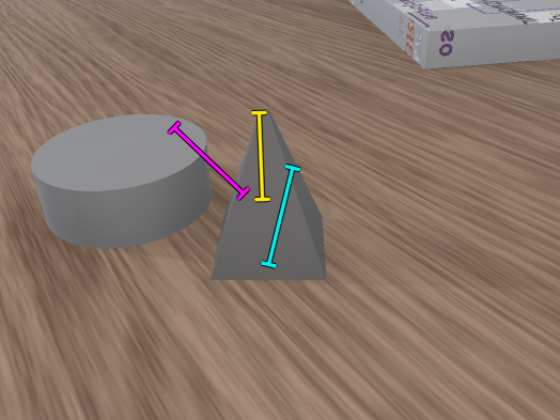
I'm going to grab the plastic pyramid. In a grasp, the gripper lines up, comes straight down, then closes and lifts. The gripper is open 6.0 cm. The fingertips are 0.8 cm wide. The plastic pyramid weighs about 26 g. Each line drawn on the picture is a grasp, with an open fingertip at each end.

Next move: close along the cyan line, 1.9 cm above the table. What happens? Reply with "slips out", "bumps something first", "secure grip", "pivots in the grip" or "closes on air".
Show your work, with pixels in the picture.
Open fingertips: (268, 264) and (292, 167)
Way in: clear.
The fingers overlap it by 3.3 cm from their tips.
Width at the pads: 2.5 cm
Once gripped, the pads press on it about 20° from head-on.
Weight: about 26 g
Center of mass: (268, 212), 0.6 cm horizontally from the middle of where it's gripped
The pads can hold that.
Answer: secure grip
